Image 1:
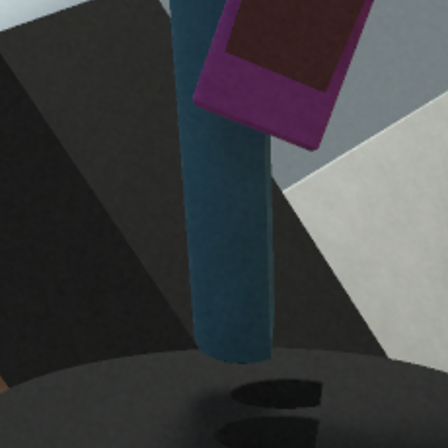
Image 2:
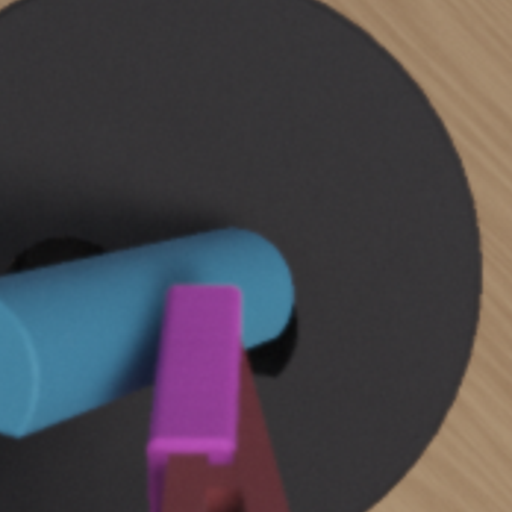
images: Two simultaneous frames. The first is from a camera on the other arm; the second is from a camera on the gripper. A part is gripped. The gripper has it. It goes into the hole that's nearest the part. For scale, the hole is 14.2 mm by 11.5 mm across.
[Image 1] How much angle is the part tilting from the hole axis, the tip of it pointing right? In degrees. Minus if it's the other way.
1.0

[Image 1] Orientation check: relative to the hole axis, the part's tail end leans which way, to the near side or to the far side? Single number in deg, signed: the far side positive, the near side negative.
-22.3

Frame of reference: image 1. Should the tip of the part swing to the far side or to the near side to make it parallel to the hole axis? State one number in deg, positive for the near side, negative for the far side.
22.3

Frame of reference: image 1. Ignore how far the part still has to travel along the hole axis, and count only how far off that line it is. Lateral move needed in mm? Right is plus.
5 mm

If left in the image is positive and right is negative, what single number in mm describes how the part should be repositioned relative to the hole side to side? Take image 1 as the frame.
-5 mm
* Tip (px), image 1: [244, 336]
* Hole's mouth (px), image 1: [286, 392]
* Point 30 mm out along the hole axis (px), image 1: [286, 154]
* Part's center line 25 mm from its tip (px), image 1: [236, 154]
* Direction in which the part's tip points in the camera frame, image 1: [-0.04, 0.80, 0.60]
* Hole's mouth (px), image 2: [228, 328]
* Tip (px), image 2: [235, 290]
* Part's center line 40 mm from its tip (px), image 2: [25, 355]
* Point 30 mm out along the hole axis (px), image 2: [218, 398]
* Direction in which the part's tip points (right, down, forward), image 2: [0.37, -0.04, 0.93]
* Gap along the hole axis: 7 mm
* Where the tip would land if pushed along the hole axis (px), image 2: [237, 278]
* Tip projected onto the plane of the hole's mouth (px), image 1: [245, 391]

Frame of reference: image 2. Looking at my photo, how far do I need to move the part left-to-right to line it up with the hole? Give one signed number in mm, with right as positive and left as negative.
-1 mm

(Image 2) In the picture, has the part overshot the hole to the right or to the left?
It has overshot to the right.
